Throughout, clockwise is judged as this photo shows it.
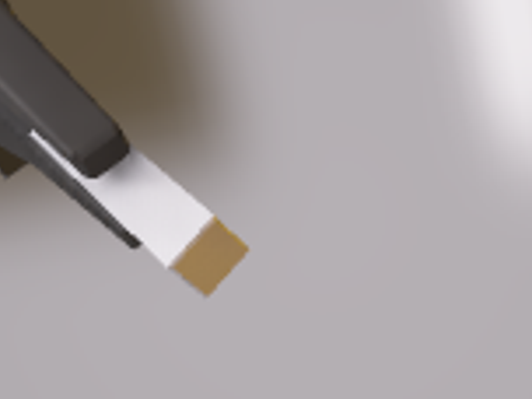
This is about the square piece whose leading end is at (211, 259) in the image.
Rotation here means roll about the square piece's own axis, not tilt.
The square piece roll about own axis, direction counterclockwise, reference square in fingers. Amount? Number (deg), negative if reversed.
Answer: 14
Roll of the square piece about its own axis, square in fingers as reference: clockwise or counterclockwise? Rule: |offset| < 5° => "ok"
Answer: counterclockwise
